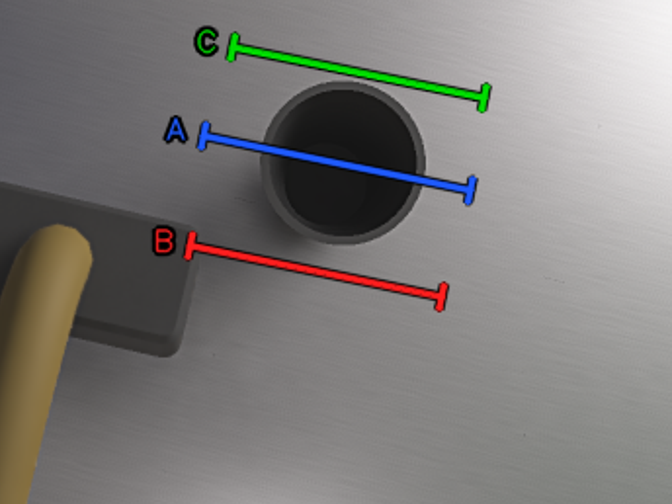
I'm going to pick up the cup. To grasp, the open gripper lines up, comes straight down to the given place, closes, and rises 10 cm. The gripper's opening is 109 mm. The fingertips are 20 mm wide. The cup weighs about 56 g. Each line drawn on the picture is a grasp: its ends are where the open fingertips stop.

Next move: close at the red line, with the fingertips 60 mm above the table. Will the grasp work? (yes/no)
no
